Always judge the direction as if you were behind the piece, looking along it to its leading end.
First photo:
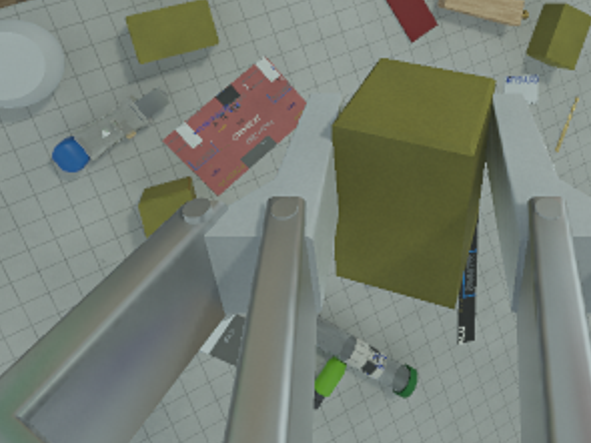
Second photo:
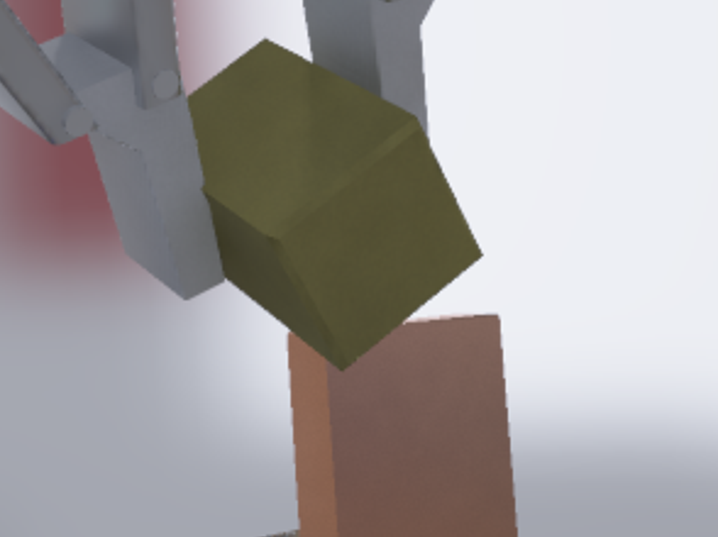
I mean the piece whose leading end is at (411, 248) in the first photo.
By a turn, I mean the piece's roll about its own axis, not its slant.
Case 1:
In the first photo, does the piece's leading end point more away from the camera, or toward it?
Away
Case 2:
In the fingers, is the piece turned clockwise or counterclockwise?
Clockwise
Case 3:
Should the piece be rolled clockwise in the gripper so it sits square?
No
